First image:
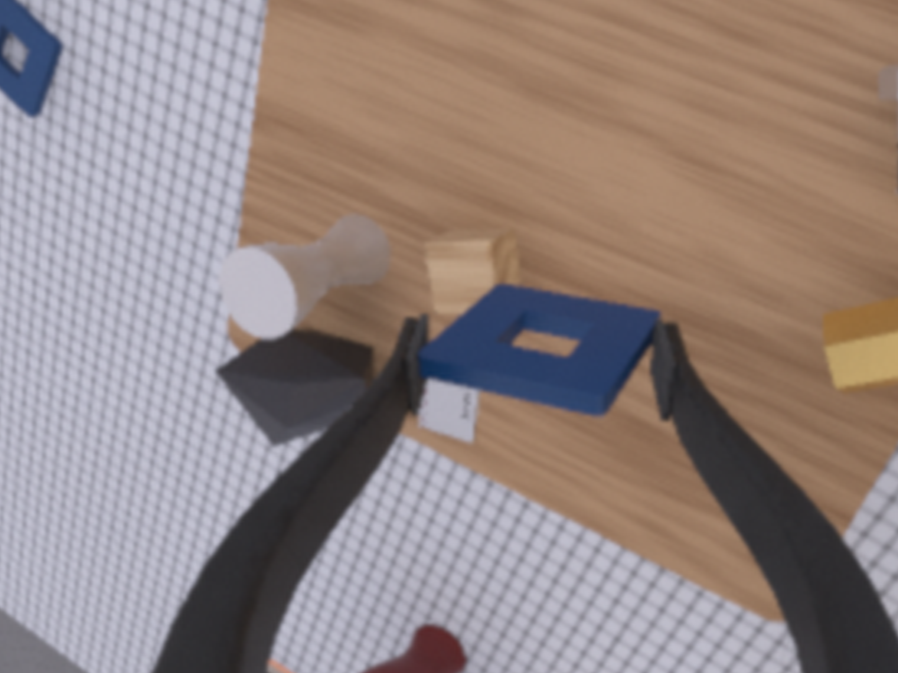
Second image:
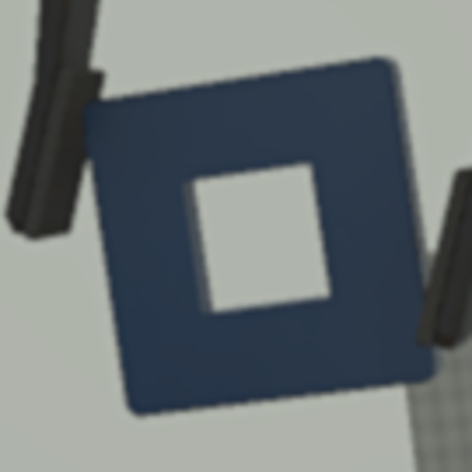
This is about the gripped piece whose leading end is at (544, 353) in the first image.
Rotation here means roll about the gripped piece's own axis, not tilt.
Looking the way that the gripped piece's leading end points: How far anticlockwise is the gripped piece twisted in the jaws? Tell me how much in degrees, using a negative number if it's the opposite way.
-22

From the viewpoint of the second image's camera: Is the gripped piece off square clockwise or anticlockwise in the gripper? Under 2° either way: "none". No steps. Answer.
Anticlockwise

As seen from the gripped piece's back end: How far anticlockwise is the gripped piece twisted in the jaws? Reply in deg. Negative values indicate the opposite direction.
-22
